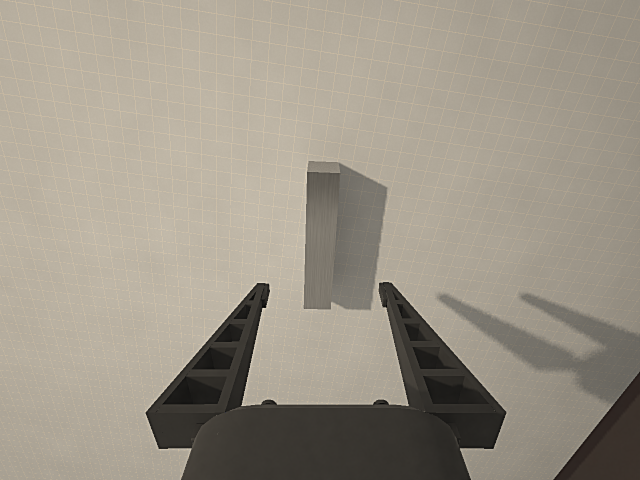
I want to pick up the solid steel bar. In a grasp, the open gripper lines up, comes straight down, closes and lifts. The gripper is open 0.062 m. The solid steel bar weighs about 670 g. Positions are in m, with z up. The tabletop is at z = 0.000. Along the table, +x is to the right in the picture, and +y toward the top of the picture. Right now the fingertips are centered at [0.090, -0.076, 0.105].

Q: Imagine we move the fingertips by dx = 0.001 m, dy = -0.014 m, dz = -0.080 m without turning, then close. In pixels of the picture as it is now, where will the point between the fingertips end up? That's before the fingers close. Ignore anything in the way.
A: [325, 243]

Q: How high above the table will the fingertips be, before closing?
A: 0.026 m

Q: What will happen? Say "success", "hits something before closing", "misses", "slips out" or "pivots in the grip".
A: success
